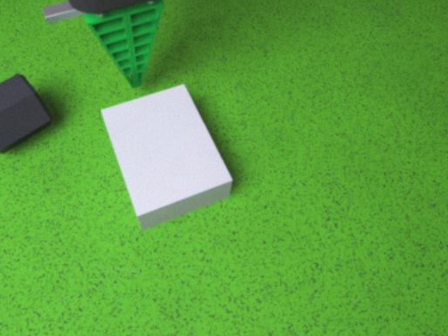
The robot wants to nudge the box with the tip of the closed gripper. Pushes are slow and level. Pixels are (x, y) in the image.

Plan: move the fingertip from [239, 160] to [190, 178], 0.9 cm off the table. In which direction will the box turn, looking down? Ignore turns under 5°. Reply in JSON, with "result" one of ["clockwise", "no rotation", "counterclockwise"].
{"result": "clockwise"}
